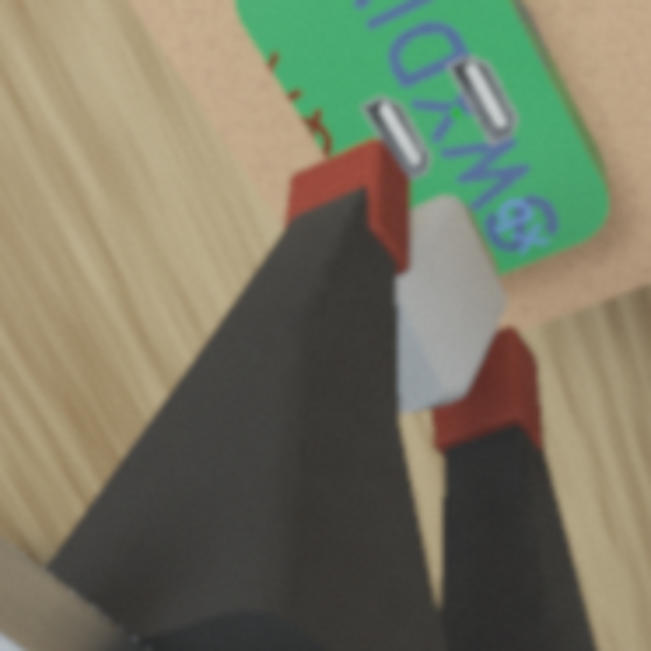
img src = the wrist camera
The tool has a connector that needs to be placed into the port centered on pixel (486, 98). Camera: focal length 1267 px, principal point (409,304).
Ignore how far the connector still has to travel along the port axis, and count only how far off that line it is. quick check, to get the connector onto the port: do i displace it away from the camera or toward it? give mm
toward the camera, 6.7 mm
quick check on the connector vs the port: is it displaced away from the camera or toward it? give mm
away from the camera, 6.7 mm
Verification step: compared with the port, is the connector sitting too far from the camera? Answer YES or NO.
YES
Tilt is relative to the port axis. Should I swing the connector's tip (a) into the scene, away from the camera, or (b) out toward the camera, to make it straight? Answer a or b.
b
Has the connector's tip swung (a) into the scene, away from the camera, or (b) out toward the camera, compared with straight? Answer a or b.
a
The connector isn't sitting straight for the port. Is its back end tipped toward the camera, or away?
Toward
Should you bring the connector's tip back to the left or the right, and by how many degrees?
The left, 9°
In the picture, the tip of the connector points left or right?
right
